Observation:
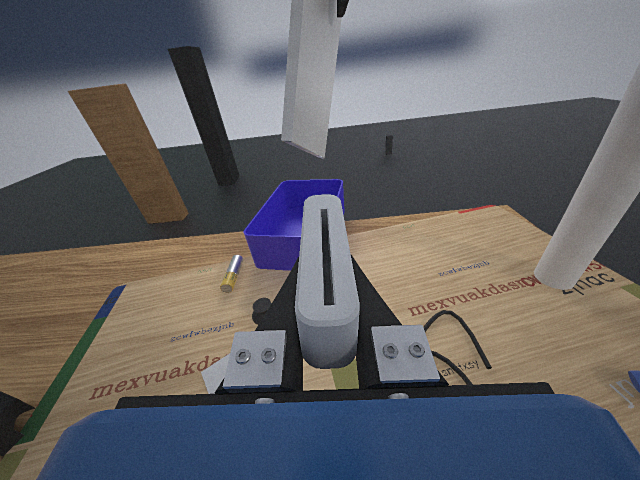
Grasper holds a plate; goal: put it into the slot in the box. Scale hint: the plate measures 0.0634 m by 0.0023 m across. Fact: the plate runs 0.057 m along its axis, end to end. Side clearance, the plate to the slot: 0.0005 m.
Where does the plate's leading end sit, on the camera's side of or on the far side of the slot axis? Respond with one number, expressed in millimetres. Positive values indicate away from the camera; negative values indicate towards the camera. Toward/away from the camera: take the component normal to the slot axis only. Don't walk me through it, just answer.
0.6
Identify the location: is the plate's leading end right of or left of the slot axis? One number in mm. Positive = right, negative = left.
-3.8
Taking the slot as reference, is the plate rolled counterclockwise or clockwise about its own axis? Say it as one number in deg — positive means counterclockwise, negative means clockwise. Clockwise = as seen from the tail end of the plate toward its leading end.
-8.8
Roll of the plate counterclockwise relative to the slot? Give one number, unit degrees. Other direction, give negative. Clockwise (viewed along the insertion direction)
-8.8
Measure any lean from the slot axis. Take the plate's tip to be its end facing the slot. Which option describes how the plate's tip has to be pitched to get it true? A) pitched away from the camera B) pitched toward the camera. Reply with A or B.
A
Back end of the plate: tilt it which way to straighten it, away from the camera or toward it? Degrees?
Toward the camera, 18.9°
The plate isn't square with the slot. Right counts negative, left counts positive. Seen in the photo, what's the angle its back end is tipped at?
-10.1°
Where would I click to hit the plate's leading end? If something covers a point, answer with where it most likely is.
(310, 152)
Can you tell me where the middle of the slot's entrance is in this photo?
(325, 243)
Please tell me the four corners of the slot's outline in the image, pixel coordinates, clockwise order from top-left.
(320, 208), (327, 207), (334, 303), (323, 304)
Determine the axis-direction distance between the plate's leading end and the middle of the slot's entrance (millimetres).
37.7
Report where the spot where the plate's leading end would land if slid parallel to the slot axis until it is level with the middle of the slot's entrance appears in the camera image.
(316, 243)
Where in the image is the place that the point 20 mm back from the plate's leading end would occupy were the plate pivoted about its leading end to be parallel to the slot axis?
(305, 82)
